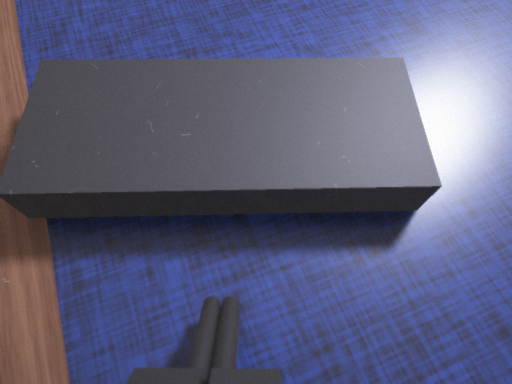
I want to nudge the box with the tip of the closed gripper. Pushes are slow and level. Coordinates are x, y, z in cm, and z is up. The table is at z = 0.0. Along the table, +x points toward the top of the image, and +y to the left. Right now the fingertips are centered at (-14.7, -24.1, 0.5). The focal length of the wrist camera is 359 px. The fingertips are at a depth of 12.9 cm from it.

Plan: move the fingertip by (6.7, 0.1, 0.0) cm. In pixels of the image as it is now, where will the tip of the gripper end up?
(225, 156)

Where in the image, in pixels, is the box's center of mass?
(225, 133)

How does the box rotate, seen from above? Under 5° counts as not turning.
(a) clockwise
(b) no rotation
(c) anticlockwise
b

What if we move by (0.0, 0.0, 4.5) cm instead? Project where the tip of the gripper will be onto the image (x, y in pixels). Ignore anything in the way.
(209, 286)

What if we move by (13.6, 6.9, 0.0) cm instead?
(103, 45)

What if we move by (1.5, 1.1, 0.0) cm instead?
(194, 272)
